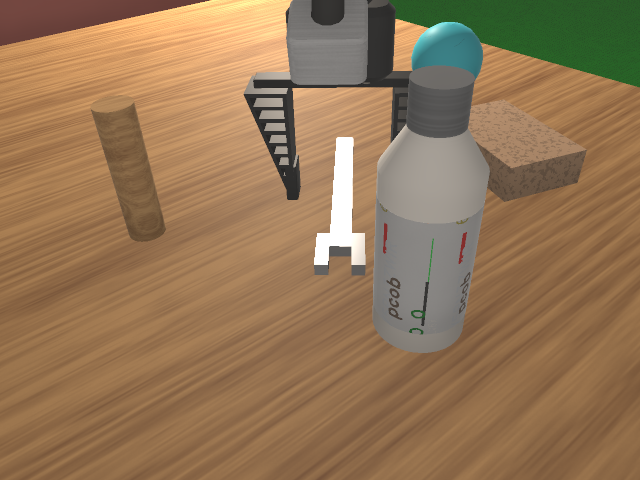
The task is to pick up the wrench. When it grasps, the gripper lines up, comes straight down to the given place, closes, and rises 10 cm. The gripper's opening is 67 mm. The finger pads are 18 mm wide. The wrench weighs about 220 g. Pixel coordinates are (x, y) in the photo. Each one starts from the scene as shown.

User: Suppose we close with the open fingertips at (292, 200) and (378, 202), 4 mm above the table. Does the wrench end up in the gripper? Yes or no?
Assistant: Yes

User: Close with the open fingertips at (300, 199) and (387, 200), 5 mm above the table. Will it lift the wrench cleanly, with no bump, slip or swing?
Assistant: Yes.

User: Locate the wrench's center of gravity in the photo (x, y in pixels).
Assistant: (342, 200)
